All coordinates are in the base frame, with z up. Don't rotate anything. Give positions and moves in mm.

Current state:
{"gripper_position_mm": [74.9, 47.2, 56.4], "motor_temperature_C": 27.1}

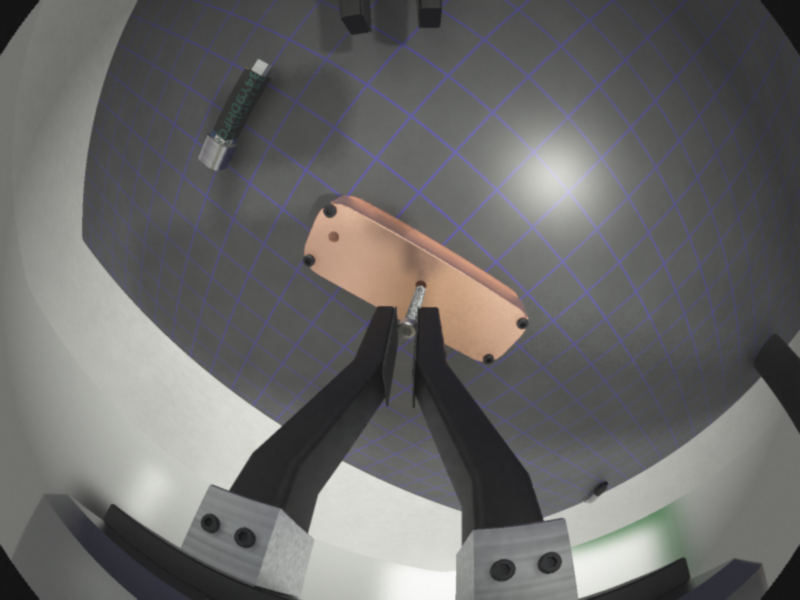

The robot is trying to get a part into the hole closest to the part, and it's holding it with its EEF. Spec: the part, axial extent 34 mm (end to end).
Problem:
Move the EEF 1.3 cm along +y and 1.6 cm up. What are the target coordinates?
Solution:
[74.9, 60.2, 72.4]
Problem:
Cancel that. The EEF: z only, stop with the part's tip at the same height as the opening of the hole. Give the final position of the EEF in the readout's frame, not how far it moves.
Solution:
[74.9, 47.2, 52.7]
